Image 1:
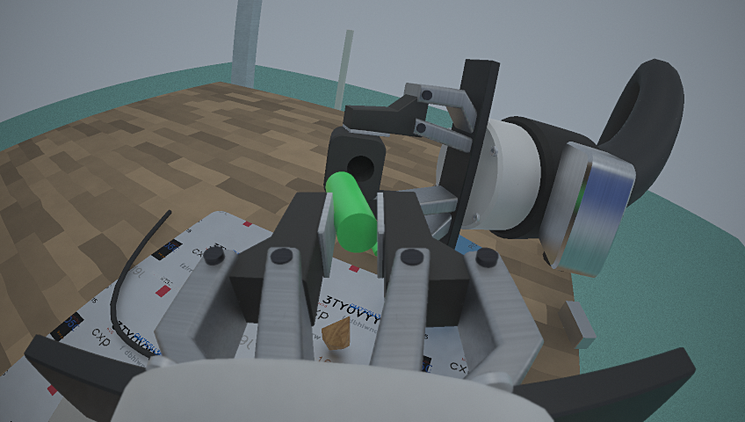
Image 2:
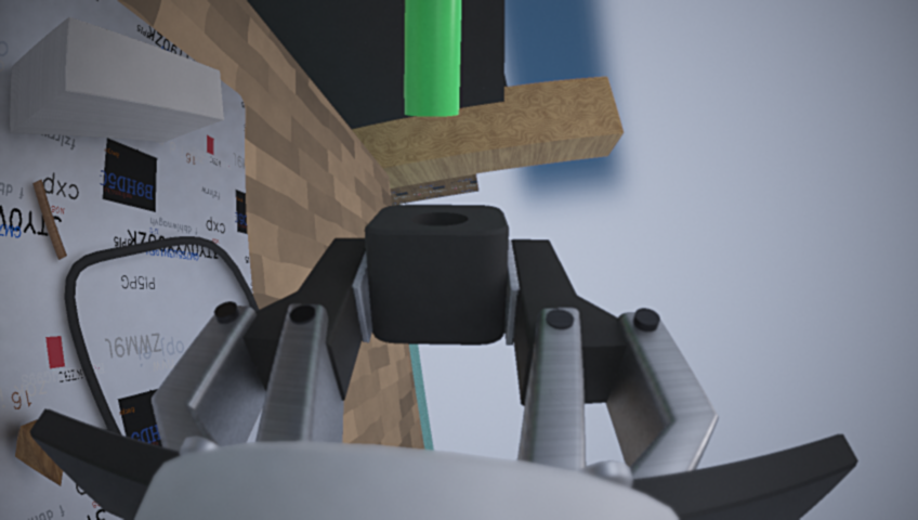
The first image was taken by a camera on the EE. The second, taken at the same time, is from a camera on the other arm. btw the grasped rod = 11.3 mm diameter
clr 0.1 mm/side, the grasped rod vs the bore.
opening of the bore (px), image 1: (360, 169)
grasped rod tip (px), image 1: (341, 186)
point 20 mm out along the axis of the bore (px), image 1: (363, 183)
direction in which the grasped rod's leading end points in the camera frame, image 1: [-0.20, -0.37, 0.91]
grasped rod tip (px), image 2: (431, 113)
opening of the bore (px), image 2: (439, 218)
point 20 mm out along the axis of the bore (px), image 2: (439, 118)
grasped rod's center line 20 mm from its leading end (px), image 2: (432, 19)
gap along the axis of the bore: 21 mm
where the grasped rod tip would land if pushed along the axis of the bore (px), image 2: (432, 210)
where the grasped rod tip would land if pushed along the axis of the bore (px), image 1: (341, 171)
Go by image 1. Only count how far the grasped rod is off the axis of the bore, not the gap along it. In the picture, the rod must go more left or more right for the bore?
More right
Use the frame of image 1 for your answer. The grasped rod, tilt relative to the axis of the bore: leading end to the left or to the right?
left
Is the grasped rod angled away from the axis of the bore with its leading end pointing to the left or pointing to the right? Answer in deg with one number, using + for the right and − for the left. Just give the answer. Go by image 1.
-7
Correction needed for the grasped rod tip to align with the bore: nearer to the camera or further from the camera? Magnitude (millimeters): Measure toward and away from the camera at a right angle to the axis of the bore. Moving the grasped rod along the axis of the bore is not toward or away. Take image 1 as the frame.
0 mm
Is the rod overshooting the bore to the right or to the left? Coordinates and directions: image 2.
left
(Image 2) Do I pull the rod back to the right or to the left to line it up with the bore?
right
